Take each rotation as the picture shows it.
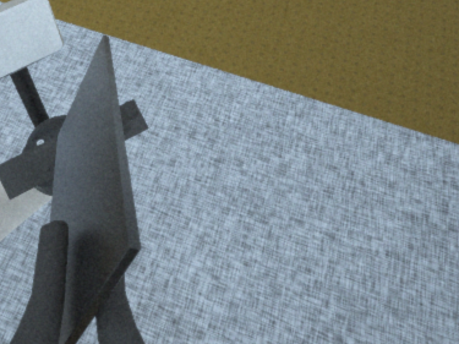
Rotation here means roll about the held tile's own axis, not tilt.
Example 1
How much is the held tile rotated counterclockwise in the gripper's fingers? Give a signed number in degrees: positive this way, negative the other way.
-25
